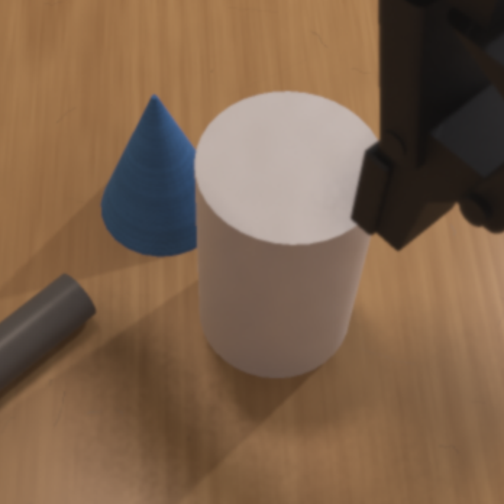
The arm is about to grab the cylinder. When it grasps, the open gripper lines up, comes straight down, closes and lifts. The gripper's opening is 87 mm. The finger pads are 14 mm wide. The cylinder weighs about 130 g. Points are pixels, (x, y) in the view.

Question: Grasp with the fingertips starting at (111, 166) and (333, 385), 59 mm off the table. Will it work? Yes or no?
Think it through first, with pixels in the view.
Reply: Way in: clear.
The fingers overlap it by 17 mm from their tips.
They only catch its edge, so the first finger pushes it aside.
Answer: No
